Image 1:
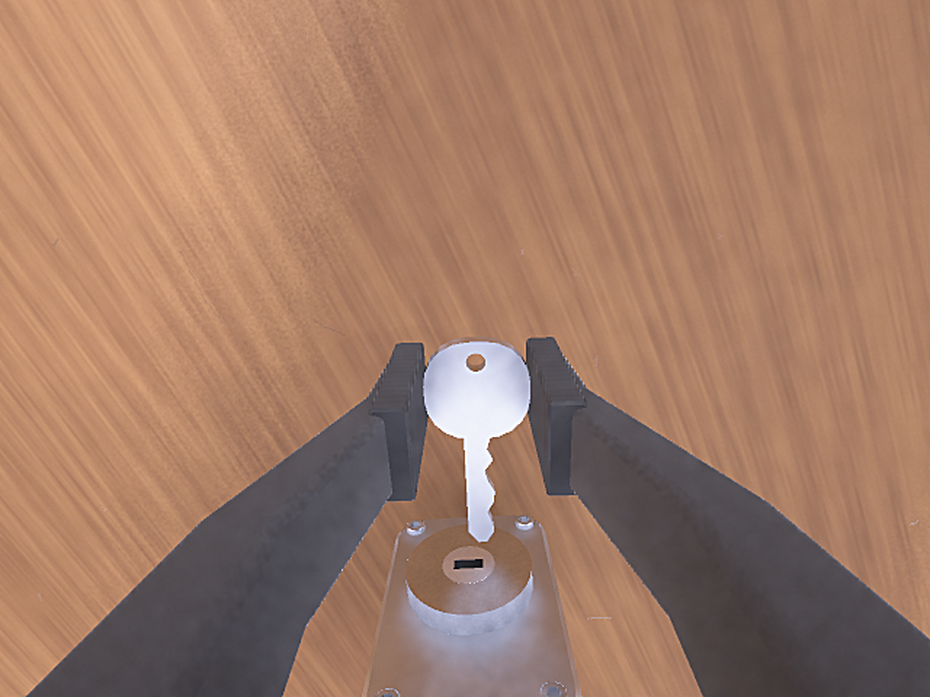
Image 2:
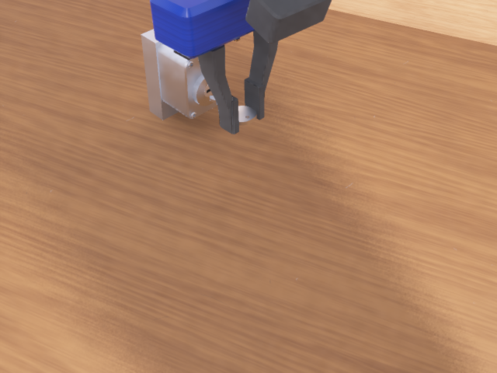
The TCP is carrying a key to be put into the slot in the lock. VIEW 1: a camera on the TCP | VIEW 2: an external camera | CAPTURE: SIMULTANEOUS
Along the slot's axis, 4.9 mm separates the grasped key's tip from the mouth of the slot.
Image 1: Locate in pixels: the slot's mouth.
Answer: [468, 564]
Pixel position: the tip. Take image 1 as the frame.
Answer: [482, 538]
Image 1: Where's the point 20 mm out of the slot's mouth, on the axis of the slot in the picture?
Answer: [462, 490]
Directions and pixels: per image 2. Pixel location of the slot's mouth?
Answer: [209, 90]
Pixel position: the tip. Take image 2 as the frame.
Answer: [210, 97]
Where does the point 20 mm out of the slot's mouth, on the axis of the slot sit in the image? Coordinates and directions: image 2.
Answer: [225, 100]
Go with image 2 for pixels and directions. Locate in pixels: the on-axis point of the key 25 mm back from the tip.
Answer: [230, 108]
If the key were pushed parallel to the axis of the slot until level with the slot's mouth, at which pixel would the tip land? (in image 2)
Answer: [206, 94]
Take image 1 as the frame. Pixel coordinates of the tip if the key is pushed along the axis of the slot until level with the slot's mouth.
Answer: [483, 555]
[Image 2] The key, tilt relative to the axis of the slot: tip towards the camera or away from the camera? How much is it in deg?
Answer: 3° away
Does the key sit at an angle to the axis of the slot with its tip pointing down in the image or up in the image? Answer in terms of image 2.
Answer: down
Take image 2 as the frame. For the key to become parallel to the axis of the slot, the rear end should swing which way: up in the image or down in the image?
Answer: down
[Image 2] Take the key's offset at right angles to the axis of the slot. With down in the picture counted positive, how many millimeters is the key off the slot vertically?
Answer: 4.6 mm
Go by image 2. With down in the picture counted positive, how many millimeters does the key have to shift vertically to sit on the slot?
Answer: -4.6 mm
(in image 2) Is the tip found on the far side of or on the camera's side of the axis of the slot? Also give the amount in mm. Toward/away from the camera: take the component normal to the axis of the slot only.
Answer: 0.5 mm to the camera's side
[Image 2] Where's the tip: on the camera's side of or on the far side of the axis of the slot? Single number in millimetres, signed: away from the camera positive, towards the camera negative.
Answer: -0.5
